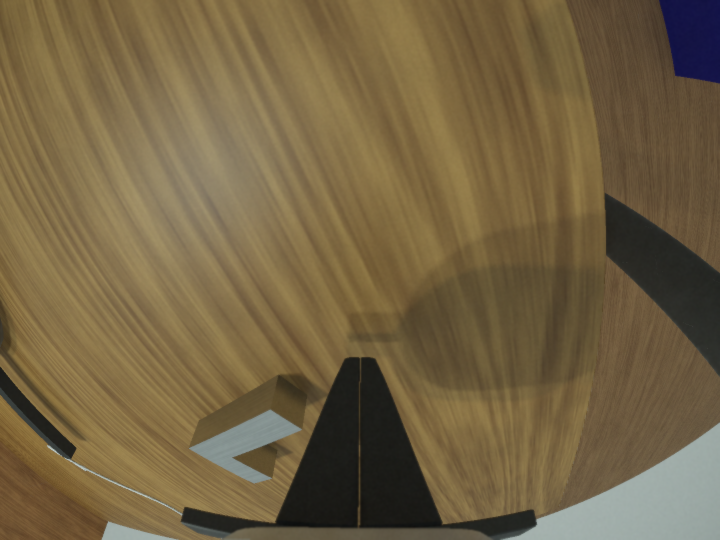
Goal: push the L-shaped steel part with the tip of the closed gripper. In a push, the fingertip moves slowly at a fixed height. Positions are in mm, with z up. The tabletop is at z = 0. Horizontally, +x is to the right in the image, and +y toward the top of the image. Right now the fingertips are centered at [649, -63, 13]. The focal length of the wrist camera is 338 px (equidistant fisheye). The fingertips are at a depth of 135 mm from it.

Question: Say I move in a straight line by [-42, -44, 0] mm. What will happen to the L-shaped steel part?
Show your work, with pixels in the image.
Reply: The push goes from [360, 361] to [277, 417].
In the image, it goes mostly left.
The center of mass is at [243, 435].
The push's line passes through the center of mass.
Pushing left, through the center of mass, slides it with almost no turn.
Answer: It slides along with almost no turn.
